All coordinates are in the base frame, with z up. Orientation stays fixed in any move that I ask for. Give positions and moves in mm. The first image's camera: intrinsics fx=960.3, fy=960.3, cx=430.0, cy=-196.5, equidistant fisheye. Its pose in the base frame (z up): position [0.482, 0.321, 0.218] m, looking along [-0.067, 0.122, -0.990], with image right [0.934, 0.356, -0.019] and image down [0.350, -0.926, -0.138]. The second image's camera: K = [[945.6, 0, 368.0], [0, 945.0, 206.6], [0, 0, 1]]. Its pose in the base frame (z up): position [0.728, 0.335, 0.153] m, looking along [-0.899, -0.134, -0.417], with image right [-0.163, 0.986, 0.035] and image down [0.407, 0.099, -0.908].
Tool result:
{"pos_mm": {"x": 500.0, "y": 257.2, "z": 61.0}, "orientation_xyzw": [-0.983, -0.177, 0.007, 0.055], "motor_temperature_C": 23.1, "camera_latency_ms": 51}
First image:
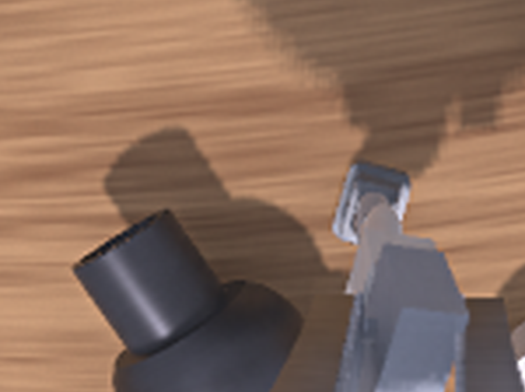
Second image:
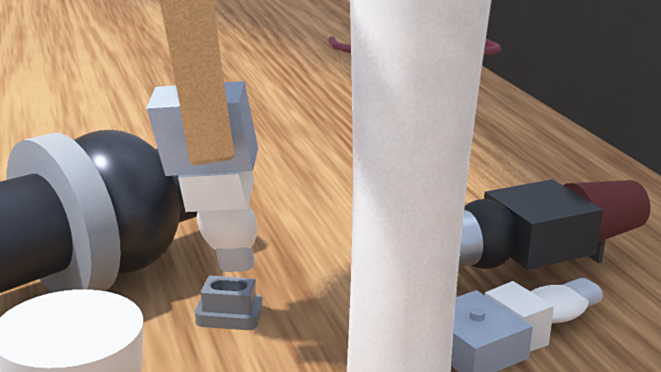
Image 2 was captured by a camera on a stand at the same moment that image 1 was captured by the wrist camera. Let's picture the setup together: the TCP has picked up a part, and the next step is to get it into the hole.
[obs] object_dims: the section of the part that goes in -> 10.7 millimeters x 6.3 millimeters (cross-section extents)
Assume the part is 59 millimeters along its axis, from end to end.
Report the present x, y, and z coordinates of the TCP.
{"x": 500.0, "y": 257.2, "z": 61.0}
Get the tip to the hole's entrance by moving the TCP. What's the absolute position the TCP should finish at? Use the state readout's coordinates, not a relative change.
{"x": 500.1, "y": 254.3, "z": 54.0}
